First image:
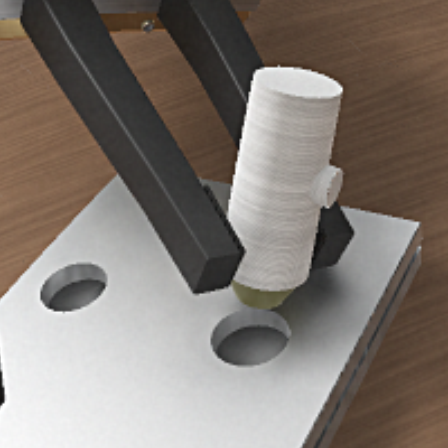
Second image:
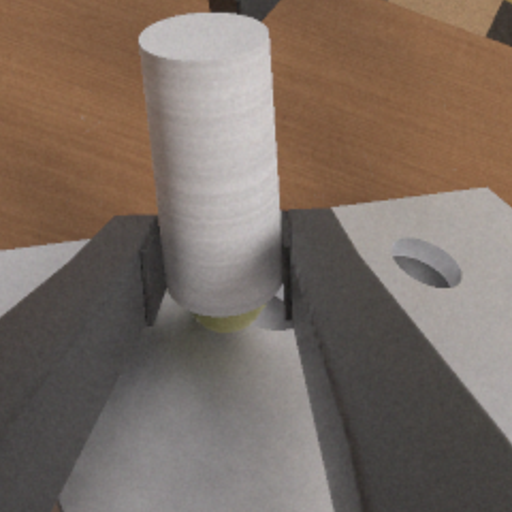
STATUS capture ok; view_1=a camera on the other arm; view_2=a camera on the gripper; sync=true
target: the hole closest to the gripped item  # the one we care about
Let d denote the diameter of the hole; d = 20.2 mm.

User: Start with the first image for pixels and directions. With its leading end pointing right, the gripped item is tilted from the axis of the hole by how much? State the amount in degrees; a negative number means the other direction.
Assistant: -17

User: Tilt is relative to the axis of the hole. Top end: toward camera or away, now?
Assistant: away

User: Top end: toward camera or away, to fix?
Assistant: toward

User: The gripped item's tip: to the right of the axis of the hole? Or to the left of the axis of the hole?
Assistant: right

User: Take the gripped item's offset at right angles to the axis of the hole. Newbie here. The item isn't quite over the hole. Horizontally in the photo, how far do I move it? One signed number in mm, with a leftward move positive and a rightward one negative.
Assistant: +4.3 mm

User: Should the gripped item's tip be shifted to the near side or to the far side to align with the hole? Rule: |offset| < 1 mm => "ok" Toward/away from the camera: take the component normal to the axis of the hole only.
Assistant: near side

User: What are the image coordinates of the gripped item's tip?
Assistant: x=259, y=294

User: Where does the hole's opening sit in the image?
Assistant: x=249, y=336

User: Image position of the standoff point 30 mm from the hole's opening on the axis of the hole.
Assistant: x=231, y=246

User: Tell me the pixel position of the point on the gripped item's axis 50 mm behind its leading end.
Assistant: x=291, y=117

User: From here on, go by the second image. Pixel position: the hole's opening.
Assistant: x=265, y=297

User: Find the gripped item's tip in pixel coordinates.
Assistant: x=228, y=310

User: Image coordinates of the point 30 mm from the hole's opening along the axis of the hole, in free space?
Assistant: x=309, y=186

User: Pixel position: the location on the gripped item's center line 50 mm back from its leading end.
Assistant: x=208, y=86

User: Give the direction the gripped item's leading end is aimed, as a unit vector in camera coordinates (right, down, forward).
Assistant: [0.01, 0.83, 0.56]

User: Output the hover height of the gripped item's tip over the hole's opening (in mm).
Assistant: 2.2 mm

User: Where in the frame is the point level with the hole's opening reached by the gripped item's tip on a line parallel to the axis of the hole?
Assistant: x=225, y=318

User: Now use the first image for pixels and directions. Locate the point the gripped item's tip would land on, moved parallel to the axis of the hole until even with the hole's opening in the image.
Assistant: x=260, y=300

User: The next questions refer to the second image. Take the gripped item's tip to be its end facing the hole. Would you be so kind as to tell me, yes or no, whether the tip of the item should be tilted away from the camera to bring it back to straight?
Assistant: No

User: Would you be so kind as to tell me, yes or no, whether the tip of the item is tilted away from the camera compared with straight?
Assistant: Yes
